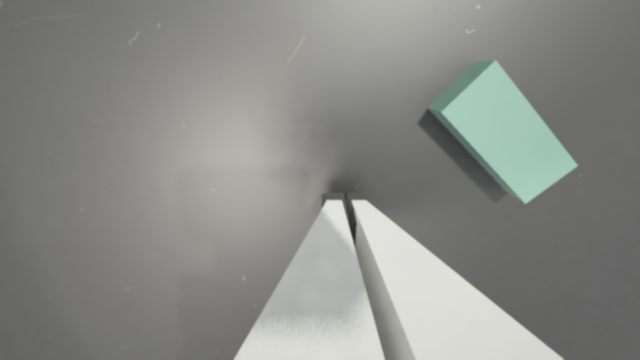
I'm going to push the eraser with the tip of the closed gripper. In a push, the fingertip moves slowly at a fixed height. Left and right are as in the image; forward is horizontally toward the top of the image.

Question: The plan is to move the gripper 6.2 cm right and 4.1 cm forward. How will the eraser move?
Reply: It slides, and turns clockwise by about 50° (seen from above).
